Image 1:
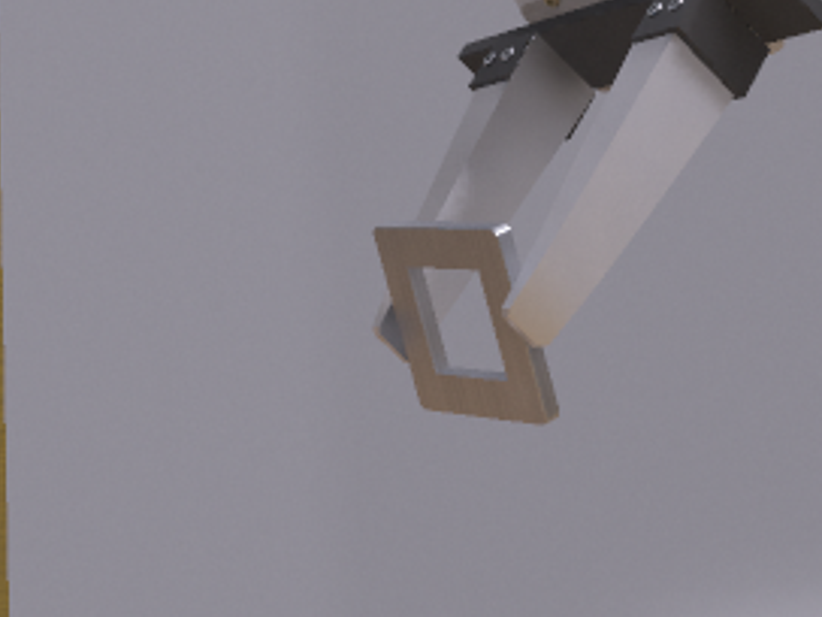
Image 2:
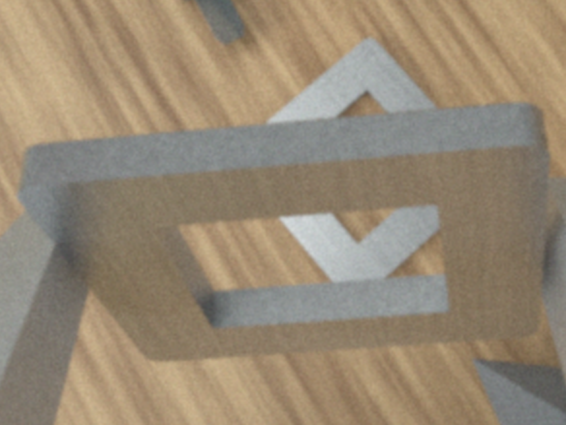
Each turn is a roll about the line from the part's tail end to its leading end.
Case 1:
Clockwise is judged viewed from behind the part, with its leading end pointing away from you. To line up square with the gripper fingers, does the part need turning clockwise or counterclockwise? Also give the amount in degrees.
clockwise, 7.8°
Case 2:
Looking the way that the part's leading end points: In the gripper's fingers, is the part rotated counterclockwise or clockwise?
counterclockwise
